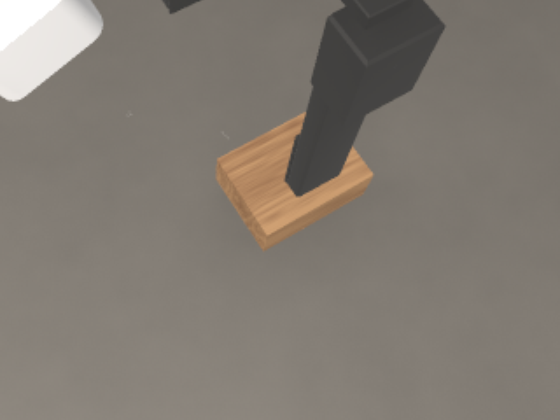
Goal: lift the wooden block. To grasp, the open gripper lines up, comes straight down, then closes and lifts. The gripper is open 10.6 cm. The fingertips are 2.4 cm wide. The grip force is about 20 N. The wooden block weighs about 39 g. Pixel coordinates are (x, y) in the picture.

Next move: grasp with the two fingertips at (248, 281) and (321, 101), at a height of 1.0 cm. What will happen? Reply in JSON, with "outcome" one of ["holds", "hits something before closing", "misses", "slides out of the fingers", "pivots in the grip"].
{"outcome": "holds"}
